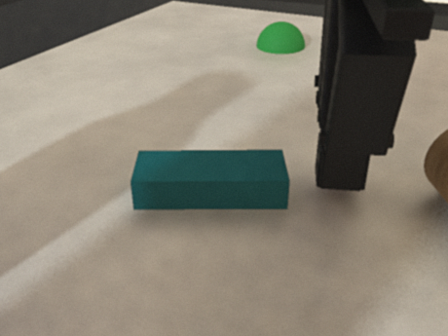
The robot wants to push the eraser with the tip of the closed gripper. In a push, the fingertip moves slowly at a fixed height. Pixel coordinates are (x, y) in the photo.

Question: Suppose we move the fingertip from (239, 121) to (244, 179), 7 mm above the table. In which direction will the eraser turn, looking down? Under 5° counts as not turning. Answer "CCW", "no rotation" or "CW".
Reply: CW
